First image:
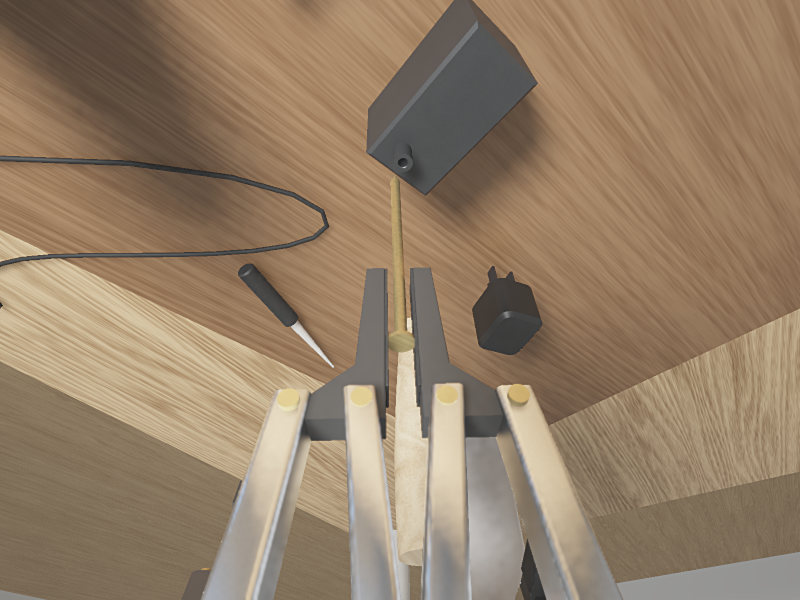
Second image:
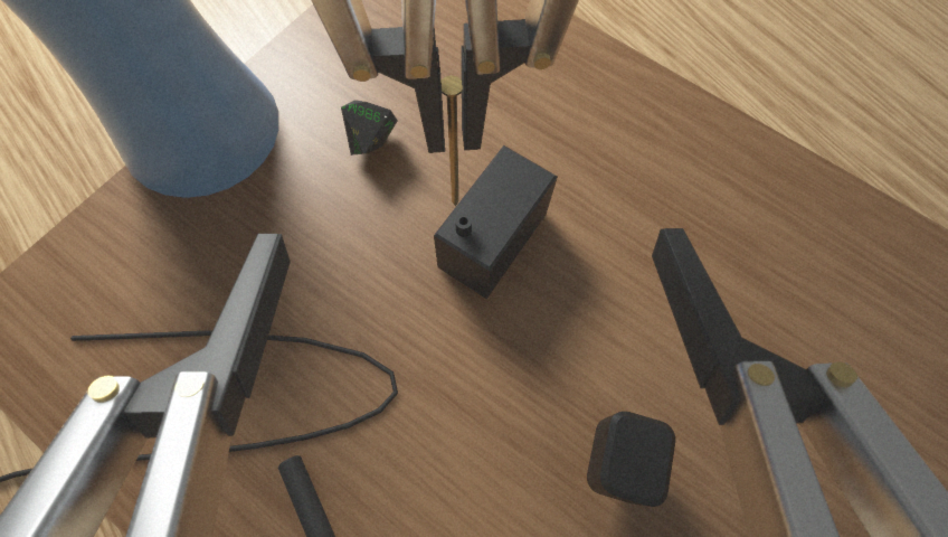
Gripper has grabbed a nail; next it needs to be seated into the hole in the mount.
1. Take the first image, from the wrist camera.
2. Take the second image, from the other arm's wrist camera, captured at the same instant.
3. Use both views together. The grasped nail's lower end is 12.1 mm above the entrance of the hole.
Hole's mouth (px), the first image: (403,163)
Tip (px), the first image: (394,175)
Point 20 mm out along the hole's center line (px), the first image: (404,191)
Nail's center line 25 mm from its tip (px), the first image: (396,215)
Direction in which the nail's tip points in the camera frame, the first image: [-0.03, -0.71, 0.71]
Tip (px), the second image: (455,205)
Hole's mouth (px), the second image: (463,221)
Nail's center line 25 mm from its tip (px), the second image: (454,176)
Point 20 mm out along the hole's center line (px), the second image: (463,200)
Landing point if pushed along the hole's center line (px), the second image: (455,218)
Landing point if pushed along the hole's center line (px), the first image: (394,158)
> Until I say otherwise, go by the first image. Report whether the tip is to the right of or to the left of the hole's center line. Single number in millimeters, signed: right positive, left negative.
-3.2
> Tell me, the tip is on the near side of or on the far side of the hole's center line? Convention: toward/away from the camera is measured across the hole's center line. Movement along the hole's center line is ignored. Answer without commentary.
Near side
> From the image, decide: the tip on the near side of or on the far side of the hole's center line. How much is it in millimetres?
2.0 mm to the near side
